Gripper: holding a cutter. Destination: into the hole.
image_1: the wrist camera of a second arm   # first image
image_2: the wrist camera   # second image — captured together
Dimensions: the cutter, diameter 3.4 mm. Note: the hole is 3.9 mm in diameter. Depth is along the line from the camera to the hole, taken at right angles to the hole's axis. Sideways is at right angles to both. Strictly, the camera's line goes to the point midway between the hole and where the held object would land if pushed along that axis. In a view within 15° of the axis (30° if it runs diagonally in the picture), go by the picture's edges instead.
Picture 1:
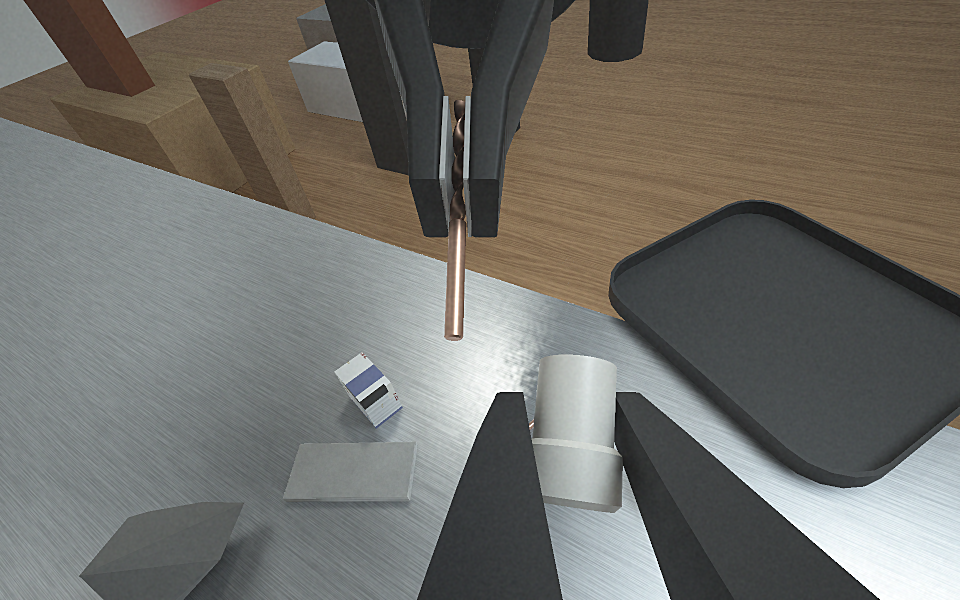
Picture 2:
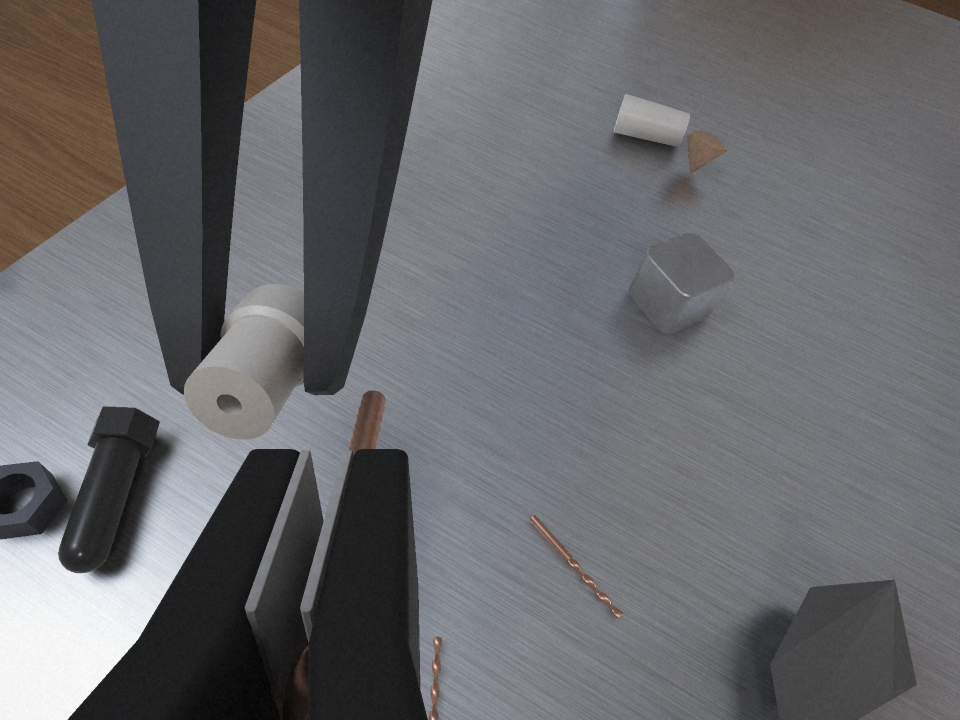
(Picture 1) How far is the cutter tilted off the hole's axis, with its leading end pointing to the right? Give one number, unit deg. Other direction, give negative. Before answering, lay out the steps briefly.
Leading end at (453, 339)
50 mm back along its center line: (461, 114)
If it were straight, that would be at (489, 121)
The difference has a component of 27.7 px to the left
At about 4.56 px/mm, that's 27.7 / 4.56 = 6.1 mm
Its rear end leans asin(6.1 / 50) = 7° that way, so its leading end points to the right
=> 7
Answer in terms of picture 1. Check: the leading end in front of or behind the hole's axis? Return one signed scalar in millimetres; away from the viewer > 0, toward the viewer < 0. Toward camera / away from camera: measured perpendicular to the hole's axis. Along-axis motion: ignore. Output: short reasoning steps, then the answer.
Picture 1: leading end at (453, 339), hole at (577, 365)
Picture 2: leading end at (374, 398), hole at (229, 404)
Let g be the gap along the axis, d the offset away from picture 1's camera, and s the offset to the right in picture 1
s ≈ -22.9 mm
In picture 1 it looks 2.7 mm out along the axis: 0.97 g - 0.25 d - 0.03 s = 2.7
In picture 2 it looks -11.1 mm out along the axis: 0.73 g + 0.55 d + 0.4 s = -11.1
Solving: g = 0.9 mm, d = -4.7 mm
=> -4.7
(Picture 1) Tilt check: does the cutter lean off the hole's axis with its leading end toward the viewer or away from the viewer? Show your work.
Leading end at (453, 339)
50 mm back along its center line: (461, 114)
If it were straight, that would be at (489, 121)
The difference has a component of 5.8 px toward the viewer
At about 3.39 px/mm, that's 5.8 / 3.39 = 1.7 mm
Its rear end leans asin(1.7 / 50) = 2° that way, so its leading end points away from the viewer
=> away
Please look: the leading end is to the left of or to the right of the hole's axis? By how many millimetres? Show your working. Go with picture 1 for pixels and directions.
Leading end at (453, 339), hole at (577, 365)
Gap along the axis ≈ 0.8 mm
Pushed straight in, it lands at (452, 343)
Its miss has a component of 126.2 px to the left
Scale that way ≈ 5.51 px/mm
Offset = 126.2 / 5.51 = 22.9 mm
=> 22.9 mm left
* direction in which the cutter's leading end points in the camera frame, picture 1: [-0.01, 0.94, -0.33]
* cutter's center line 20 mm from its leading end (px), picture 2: (350, 500)
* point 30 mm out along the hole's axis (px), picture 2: (110, 569)
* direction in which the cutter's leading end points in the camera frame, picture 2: [0.00, -0.54, 0.84]
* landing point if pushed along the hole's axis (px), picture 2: (375, 395)
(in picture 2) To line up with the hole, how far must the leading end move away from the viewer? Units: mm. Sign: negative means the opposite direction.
15.3
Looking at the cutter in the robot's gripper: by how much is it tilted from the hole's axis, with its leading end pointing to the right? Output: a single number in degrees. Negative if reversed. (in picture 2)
-5
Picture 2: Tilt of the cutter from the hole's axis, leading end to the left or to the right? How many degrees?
5° left
